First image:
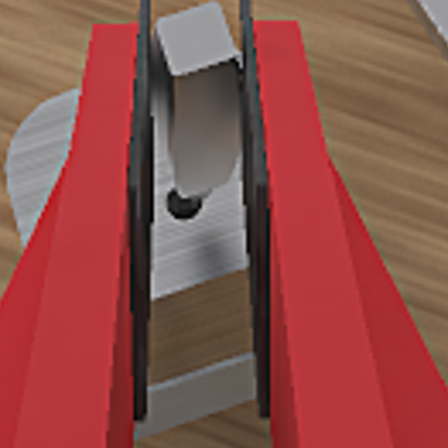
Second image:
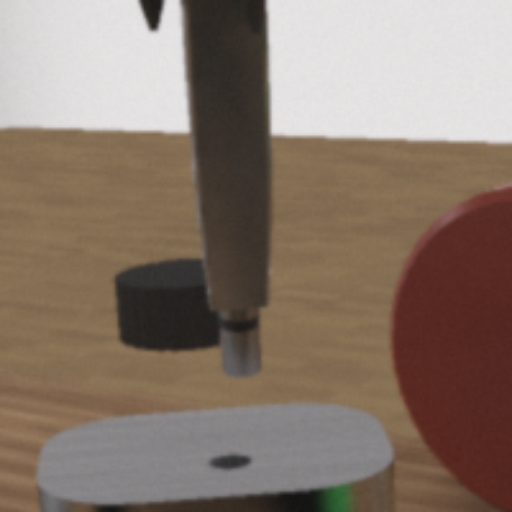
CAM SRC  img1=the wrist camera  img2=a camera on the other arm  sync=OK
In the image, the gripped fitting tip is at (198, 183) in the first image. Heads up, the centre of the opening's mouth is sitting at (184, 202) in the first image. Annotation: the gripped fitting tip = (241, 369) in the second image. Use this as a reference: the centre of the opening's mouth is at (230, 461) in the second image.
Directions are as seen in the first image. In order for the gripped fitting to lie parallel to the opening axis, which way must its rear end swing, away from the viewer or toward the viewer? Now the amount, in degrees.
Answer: 11° away
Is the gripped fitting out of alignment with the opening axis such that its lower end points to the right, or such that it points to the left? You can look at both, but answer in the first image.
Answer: Left
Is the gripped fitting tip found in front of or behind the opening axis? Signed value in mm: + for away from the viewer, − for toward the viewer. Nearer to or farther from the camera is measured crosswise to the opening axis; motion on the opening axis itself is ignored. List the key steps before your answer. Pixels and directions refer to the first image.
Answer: The first image: lower end at (198, 183), opening at (184, 202)
The second image: lower end at (241, 369), opening at (230, 461)
Let g be the gap along the axis, d the offset away from the first image's camera, and s the offset to the right in the first image
s ≈ 2.0 mm
In the first image it looks 1.7 mm out along the axis: 0.36 g + 0.93 d - 0.01 s = 1.7
In the second image it looks 8.9 mm out along the axis: 0.95 g + 0.32 d - 0.03 s = 8.9
Solving: g = 10.1 mm, d = -2.1 mm
Answer: -2.1
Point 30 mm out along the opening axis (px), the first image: (162, 96)
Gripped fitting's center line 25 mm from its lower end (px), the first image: (197, 134)
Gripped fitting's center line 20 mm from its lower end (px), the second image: (231, 175)
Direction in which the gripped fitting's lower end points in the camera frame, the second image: [0.06, 0.90, 0.43]
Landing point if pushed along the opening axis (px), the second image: (248, 468)
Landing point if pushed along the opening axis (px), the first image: (204, 215)
